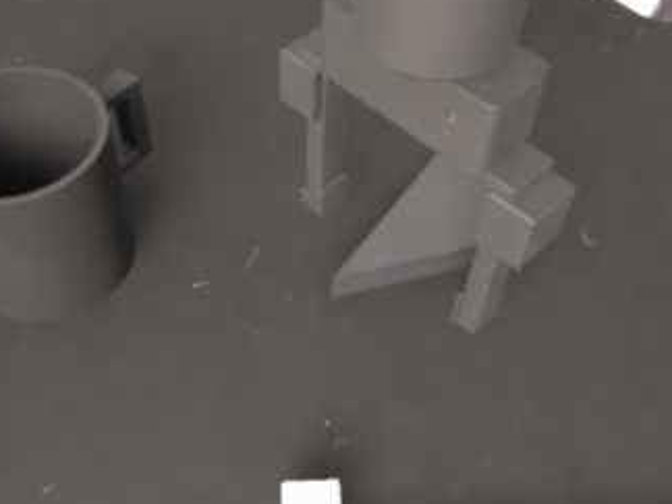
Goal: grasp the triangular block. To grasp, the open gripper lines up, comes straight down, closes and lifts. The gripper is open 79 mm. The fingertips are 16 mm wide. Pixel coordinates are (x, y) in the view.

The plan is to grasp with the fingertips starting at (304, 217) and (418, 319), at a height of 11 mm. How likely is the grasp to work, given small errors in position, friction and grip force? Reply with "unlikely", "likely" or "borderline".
likely
